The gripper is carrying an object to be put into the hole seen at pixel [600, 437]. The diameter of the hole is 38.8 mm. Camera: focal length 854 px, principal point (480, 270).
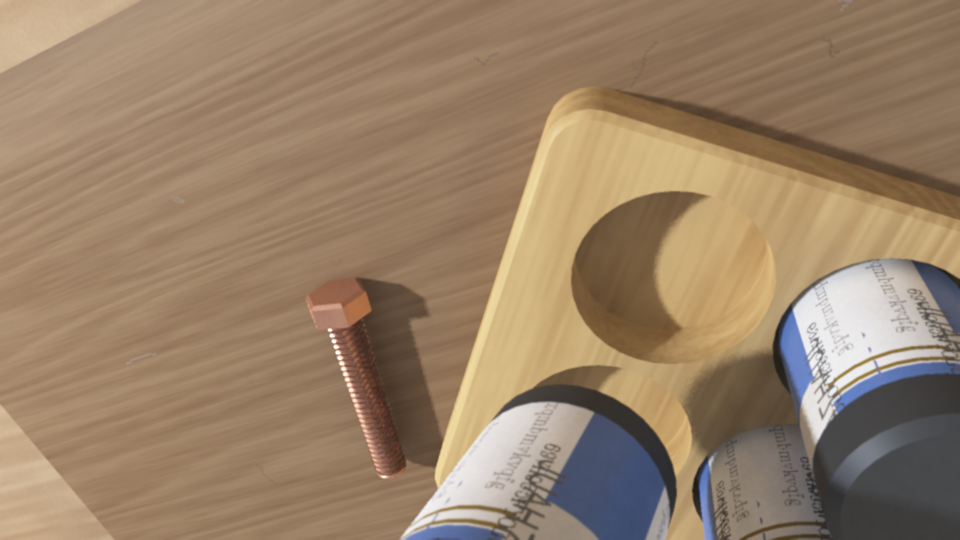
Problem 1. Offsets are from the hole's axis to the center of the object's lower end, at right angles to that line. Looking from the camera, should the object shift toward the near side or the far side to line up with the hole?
Far side

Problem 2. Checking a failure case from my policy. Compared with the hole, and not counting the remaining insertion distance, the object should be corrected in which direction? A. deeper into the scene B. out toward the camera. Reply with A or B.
A

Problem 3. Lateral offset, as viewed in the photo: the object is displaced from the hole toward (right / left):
Left

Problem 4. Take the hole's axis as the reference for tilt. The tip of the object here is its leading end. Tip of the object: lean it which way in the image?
Left

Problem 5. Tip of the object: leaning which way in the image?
Right

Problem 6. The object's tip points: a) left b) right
b

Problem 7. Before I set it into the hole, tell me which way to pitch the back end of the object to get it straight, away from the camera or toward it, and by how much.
Away from the camera by 9°

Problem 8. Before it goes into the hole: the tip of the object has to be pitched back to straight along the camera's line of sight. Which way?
Toward the lens

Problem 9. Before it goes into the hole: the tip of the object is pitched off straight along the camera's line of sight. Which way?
Away from the lens
